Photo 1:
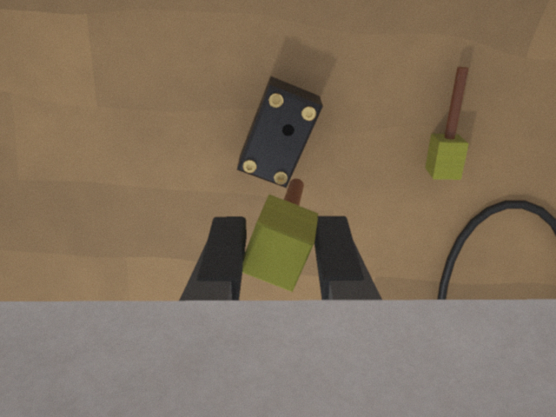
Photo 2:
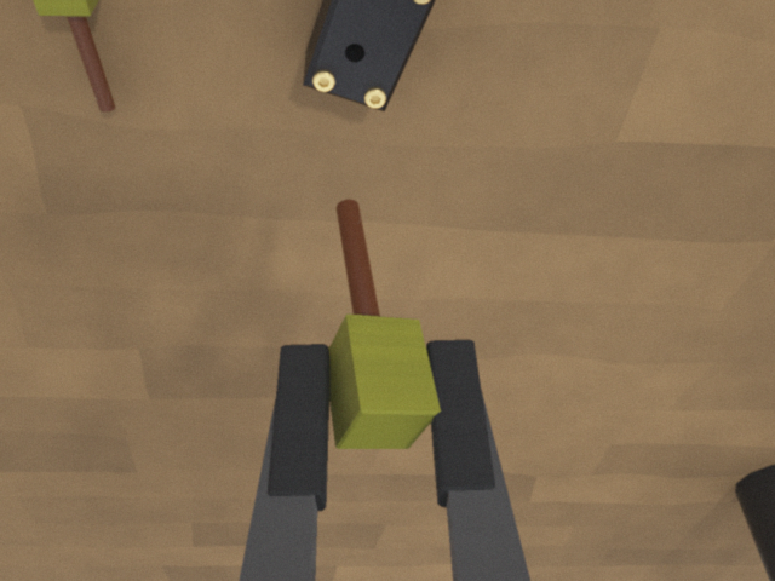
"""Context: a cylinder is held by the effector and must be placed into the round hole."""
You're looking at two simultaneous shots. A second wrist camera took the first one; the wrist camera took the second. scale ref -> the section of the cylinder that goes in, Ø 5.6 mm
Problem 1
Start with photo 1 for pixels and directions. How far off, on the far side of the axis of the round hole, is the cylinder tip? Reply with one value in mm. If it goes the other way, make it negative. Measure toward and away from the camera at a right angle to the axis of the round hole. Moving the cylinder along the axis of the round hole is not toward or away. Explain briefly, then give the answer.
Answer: Photo 1: leading end at [296, 185], round hole at [288, 130]
Photo 2: leading end at [347, 207], round hole at [354, 53]
Let g be the gap along the axis, d the offset away from photo 1's camera, and s the offset to the right in photo 1
s ≈ 1.8 mm
In photo 1 it looks 20.4 mm out along the axis: 0.29 g + 0.96 d - 0.01 s = 20.4
In photo 2 it looks 34.7 mm out along the axis: 0.49 g - 0.87 d + 0.1 s = 34.7
Solving: g = 70.4 mm, d = 0.0 mm
Final answer: 0.0

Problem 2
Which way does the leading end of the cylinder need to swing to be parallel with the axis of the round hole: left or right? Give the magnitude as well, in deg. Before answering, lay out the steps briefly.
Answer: Leading end at [296, 185]
50 mm back along its center line: [279, 244]
If it were straight, that would be at [302, 257]
The difference has a component of 22.4 px left
At about 3.64 px/mm, that's 22.4 / 3.64 = 6.2 mm
Its back end leans asin(6.2 / 50) = 7° that way, so its leading end points right
Final answer: Left, 7°

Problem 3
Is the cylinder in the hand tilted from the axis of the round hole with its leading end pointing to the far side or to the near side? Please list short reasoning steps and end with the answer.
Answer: Leading end at [296, 185]
50 mm back along its center line: [279, 244]
If it were straight, that would be at [302, 257]
The difference has a component of 14.0 px to the near side
At about 3.11 px/mm, that's 14.0 / 3.11 = 4.5 mm
Its back end leans asin(4.5 / 50) = 5° that way, so its leading end points to the far side
Final answer: Far side
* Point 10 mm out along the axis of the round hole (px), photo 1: [288, 136]
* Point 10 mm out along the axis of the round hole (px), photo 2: [354, 70]
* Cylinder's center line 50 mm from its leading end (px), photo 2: [380, 392]
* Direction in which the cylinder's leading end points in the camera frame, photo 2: [-0.16, -0.79, 0.59]
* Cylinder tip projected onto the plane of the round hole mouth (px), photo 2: [349, 54]
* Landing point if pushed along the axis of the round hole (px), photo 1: [291, 129]
